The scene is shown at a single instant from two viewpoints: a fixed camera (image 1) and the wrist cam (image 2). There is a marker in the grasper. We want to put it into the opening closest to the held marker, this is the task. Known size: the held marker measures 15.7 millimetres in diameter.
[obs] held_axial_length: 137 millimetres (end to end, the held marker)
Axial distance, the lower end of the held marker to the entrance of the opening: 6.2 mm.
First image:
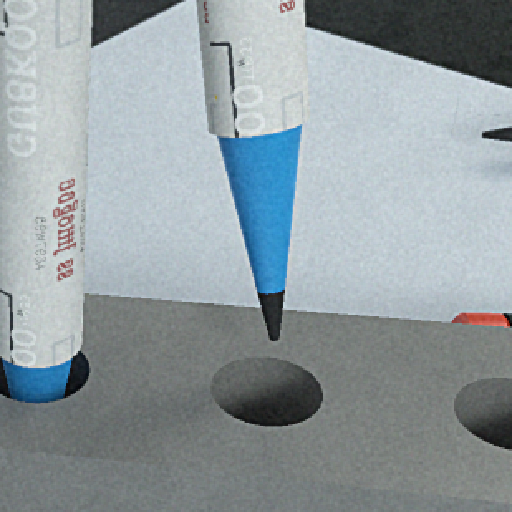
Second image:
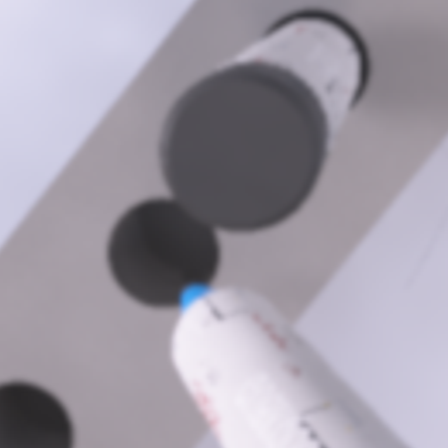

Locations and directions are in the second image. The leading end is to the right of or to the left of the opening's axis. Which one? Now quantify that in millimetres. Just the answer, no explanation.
Right, 4.8 mm
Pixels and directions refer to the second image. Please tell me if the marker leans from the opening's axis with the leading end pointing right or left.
Left
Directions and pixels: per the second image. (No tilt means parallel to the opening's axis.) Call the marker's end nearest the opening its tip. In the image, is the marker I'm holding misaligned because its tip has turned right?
No
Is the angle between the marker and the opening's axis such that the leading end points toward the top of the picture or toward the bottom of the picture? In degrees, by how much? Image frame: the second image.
0°
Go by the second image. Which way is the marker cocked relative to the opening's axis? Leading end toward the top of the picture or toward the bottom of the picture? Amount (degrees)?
0°
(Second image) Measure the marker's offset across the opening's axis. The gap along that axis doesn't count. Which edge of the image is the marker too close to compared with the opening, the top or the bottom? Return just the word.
bottom
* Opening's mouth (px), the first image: [266, 390]
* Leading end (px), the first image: [274, 339]
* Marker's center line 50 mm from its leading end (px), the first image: [252, 43]
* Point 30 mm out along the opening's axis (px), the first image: [290, 242]
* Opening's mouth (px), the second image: [163, 253]
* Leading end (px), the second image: [187, 288]
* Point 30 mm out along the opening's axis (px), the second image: [130, 294]
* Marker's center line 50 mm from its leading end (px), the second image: [247, 366]
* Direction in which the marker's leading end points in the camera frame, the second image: [-0.30, -0.09, 0.95]
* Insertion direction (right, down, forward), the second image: [0.00, -0.10, 0.99]
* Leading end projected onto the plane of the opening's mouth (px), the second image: [193, 280]
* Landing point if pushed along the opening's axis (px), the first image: [270, 367]
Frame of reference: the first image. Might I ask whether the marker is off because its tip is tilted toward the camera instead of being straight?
Yes
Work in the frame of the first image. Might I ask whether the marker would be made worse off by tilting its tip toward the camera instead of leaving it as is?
Yes
